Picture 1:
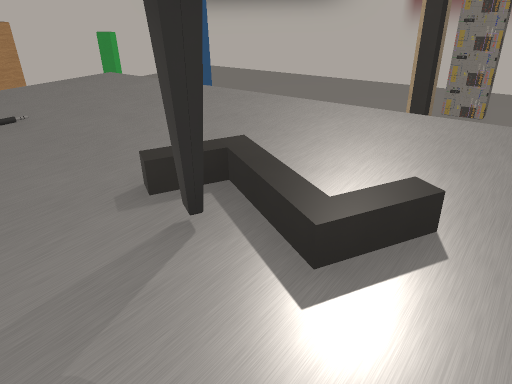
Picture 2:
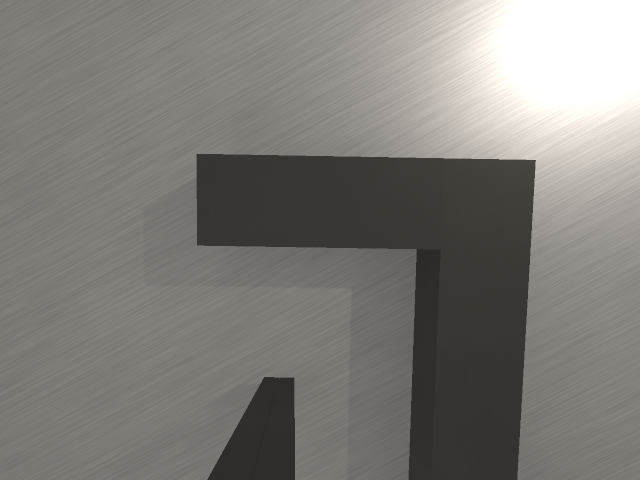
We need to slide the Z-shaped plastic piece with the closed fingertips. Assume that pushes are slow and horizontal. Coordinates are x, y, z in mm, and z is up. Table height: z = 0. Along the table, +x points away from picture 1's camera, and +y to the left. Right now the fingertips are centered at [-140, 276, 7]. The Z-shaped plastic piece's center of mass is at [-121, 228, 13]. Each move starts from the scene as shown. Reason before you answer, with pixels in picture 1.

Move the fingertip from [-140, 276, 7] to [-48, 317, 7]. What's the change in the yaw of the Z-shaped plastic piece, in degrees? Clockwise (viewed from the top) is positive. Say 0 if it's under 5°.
Center of mass: [271, 186]
Path: [193, 209] to [159, 156]
Looking along the push, its line passes 52 mm left of the center of mass.
Pushing on the left turns it clockwise.
Answer: 17

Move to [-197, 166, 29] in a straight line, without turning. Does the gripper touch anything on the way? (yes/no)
Path of the gripper's tip: [193, 209] to [414, 224]
Height above the table: 7 mm to 29 mm
After 59 mm, a finger hits the Z-shaped plastic piece at [296, 207].
Answer: yes

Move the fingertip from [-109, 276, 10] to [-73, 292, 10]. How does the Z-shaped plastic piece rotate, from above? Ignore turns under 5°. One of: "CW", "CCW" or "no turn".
Center of mass: [271, 186]
Path: [198, 184] to [183, 164]
Looking along the push, its line passes 40 mm left of the center of mass.
Pushing on the left turns it clockwise.
Answer: CW

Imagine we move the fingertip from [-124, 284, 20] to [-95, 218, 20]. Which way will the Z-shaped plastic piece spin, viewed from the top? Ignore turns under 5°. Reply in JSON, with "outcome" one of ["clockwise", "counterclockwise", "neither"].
Center of mass: [271, 186]
Path: [182, 180] to [283, 161]
Looking along the push, its line passes 20 mm left of the center of mass.
Pushing on the left turns it clockwise.
Answer: {"outcome": "clockwise"}

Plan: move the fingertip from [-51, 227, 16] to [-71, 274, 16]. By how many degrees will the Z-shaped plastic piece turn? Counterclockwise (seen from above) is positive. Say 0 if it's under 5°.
Center of mass: [271, 186]
Path: [268, 145] to [208, 156]
Looking along the push, its line passes 64 mm right of the center of mass.
Pushing on the right turns it counterclockwise.
Answer: 19

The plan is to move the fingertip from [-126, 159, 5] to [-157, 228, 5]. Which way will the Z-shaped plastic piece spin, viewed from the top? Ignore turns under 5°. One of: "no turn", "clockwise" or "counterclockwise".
Center of mass: [271, 186]
Path: [378, 199] to [272, 226]
Looking along the push, its line passes 33 mm left of the center of mass.
Pushing on the left turns it clockwise.
Answer: clockwise
